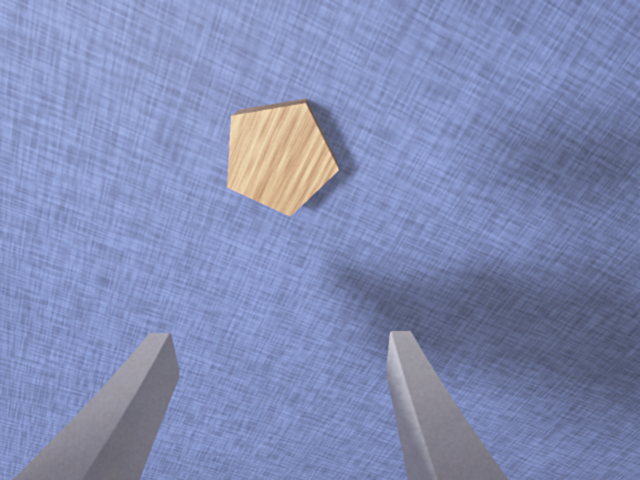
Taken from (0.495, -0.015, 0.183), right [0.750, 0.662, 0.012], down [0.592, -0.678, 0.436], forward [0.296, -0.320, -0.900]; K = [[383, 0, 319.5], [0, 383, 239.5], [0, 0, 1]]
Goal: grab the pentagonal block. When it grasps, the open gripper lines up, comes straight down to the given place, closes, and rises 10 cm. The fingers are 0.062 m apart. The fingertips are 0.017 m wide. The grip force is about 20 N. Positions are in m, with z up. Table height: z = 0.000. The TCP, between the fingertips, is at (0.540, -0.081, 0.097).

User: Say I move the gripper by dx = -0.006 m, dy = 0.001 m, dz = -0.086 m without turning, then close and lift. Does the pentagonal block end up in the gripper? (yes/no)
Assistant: no

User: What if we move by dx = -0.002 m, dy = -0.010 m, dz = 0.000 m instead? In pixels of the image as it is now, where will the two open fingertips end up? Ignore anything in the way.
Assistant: (151, 371) and (359, 369)

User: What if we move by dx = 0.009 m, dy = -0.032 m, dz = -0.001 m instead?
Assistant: (146, 423) and (335, 421)
